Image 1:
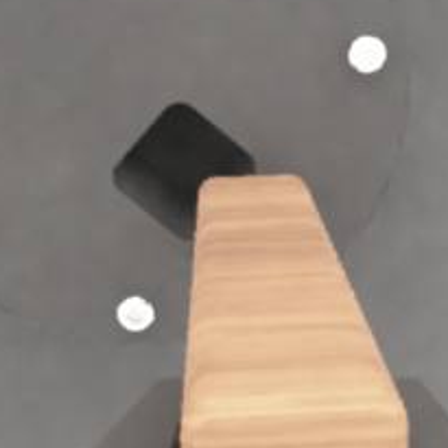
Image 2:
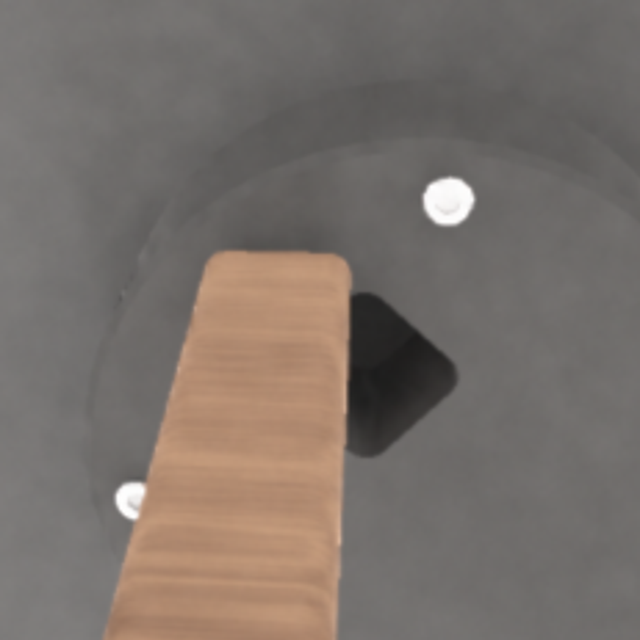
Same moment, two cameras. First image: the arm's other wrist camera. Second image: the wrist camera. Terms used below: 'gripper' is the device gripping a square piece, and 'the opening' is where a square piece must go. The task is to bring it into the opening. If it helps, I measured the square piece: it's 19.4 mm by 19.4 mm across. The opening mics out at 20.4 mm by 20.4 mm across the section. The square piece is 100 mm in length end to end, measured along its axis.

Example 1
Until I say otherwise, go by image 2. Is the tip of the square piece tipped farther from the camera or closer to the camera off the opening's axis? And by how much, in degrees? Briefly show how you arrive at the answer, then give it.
Tip at (277, 313)
50 mm back along its center line: (245, 532)
If it were straight, that would be at (247, 499)
The difference has a component of 33.9 px farther from the camera
At about 8.35 px/mm, that's 33.9 / 8.35 = 4.1 mm
Its rear end leans asin(4.1 / 50) = 5° that way, so its tip points closer to the camera
Answer: 5 deg closer

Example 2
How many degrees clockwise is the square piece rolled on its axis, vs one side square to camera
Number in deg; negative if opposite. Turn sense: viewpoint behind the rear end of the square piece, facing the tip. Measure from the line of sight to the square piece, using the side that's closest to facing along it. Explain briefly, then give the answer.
Across its tip, its midline runs from (216, 311) to (340, 315)
Square to the camera, that would run from (216, 304) to (339, 322)
So it's rolled about 8° counterclockwise
Answer: -8

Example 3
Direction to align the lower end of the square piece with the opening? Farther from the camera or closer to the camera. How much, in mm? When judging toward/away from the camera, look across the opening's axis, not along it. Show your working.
Image 2: tip at (277, 313), opening at (365, 377)
Image 1: tip at (253, 227), opening at (184, 172)
Let g be the gap along the axis, d the offset away from image 2's camera, and s the offset to the right in image 2
s ≈ -12.7 mm
In image 2 it looks -8.8 mm out along the axis: 0.43 g + 0.9 d + 0.07 s = -8.8
In image 1 it looks 8.4 mm out along the axis: 0.27 g - 0.96 d + 0.1 s = 8.4
Solving: g = 1.7 mm, d = -9.6 mm
Answer: 9.6 mm farther
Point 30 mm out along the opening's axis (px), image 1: (178, 225)
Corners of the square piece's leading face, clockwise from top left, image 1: (205, 183), (299, 179), (301, 270), (208, 274)
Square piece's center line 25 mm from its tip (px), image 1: (259, 265)
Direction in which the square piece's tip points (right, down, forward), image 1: [-0.08, -0.15, 0.99]
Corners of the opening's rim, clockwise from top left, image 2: (262, 378), (363, 281), (469, 376), (366, 467)
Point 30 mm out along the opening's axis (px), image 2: (365, 484)
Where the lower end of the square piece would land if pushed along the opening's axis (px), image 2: (278, 308)
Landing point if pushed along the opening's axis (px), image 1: (253, 224)
